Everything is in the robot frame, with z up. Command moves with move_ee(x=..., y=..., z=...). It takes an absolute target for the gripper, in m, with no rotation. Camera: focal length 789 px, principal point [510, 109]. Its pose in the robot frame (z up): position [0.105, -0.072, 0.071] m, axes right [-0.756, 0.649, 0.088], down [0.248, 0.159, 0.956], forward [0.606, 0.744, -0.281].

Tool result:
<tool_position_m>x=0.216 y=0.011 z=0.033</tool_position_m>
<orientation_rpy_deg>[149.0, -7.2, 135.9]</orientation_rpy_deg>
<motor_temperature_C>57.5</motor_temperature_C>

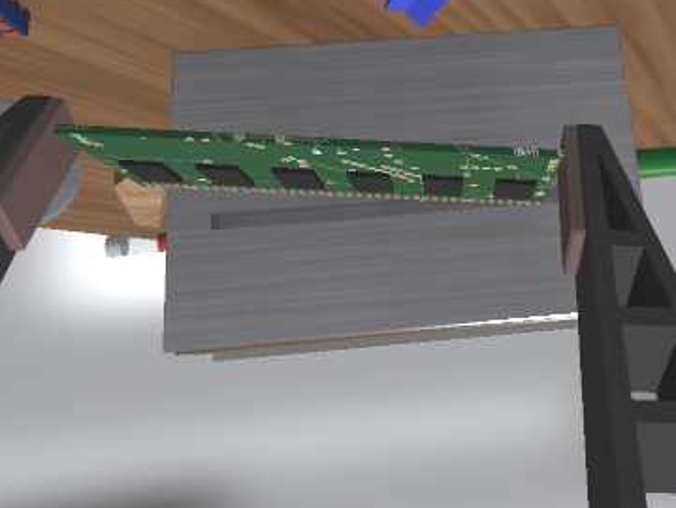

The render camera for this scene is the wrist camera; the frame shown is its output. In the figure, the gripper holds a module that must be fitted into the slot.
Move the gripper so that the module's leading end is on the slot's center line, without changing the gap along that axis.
move_ee(x=0.205, y=0.021, z=0.037)

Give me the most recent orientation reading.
[149.0, -7.2, 135.9]
